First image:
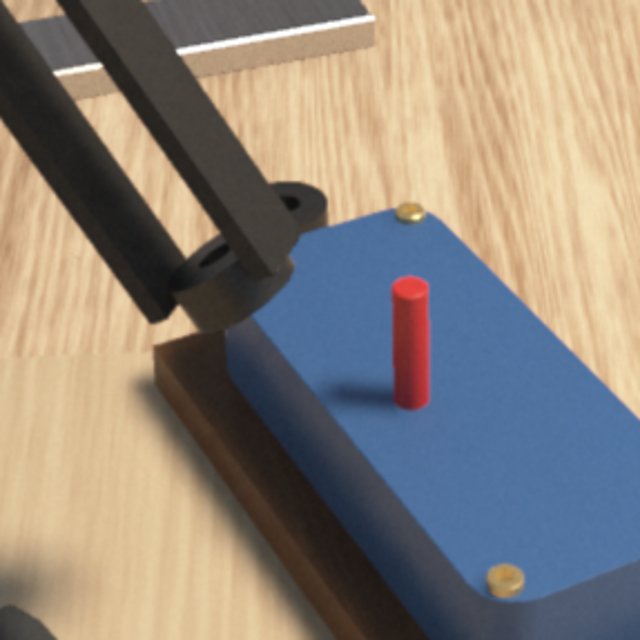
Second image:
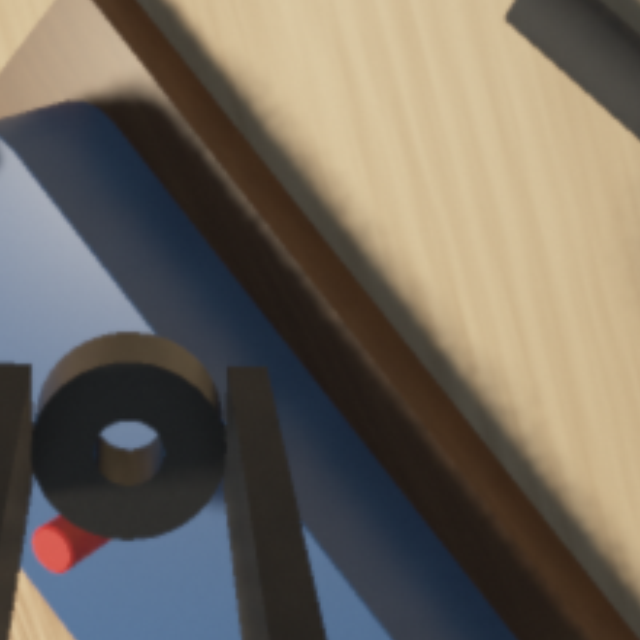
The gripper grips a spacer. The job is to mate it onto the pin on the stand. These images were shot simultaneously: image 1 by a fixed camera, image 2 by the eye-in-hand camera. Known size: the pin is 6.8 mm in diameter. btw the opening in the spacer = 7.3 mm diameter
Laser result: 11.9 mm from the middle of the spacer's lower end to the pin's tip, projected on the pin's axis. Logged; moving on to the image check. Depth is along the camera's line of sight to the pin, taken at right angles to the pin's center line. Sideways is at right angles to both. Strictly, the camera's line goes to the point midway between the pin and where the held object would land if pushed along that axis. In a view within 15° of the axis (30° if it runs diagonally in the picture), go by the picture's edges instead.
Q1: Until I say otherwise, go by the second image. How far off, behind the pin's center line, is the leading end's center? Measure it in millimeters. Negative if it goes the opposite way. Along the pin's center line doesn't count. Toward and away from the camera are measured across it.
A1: -33.5

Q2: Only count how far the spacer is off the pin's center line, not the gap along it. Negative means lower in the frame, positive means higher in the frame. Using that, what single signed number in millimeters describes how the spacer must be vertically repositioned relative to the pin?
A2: -8.4 mm

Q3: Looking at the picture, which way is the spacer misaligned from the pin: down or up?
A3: Up

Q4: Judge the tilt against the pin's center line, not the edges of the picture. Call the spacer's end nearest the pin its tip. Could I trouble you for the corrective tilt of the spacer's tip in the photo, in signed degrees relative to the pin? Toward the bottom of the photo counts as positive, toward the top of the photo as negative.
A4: +20°

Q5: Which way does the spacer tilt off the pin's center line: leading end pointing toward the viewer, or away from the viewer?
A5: Away
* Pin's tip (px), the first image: (410, 286)
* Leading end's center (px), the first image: (246, 297)
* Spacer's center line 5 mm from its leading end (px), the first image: (230, 274)
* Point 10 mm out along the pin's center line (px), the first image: (409, 240)
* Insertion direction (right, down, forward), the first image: [0.01, 0.86, 0.51]
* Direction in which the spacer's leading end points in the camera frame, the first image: [0.53, 0.80, 0.27]
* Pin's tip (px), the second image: (51, 550)
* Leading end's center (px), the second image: (129, 418)
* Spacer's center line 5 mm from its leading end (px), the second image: (128, 436)
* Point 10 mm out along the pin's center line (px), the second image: (3, 582)
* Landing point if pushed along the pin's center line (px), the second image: (186, 384)
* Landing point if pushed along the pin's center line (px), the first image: (249, 352)
